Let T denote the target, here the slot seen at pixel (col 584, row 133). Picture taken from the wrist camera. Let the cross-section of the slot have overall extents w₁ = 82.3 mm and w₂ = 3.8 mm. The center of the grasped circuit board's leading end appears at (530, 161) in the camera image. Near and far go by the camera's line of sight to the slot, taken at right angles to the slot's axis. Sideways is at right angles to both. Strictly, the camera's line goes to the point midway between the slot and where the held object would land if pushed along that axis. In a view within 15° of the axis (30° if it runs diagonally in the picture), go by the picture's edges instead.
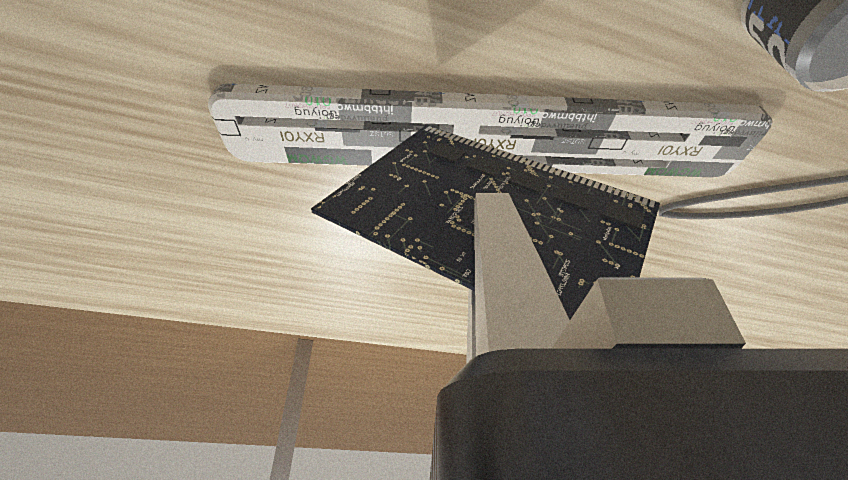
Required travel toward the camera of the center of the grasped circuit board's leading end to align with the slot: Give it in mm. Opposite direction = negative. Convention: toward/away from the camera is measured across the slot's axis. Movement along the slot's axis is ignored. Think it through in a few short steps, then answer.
Leading end at (530, 161), slot at (584, 133)
Gap along the axis ≈ 26.9 mm
Pushed straight in, it lands at (518, 112)
Its miss has a component of 44.1 px toward the camera
Scale that way ≈ 2.05 px/mm
Offset = 44.1 / 2.05 = 21.5 mm
So: -21.5

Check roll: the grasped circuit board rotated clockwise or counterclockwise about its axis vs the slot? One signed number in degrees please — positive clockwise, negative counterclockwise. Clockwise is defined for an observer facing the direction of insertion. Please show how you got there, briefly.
Across its leading end, its midline runs from (430, 128) to (652, 202)
Matched to the slot, that would run from (430, 123) to (650, 206)
So it's rolled about 3° counterclockwise
So: -3

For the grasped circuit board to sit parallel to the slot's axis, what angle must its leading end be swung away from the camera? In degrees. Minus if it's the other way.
-25

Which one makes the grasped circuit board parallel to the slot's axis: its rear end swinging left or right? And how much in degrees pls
right, 23°
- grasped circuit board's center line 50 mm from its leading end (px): (459, 248)
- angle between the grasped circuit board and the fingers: 33°
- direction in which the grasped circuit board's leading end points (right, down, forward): [0.52, -0.56, 0.64]
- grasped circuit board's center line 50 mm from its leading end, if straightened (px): (562, 295)
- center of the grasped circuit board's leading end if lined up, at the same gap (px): (603, 182)
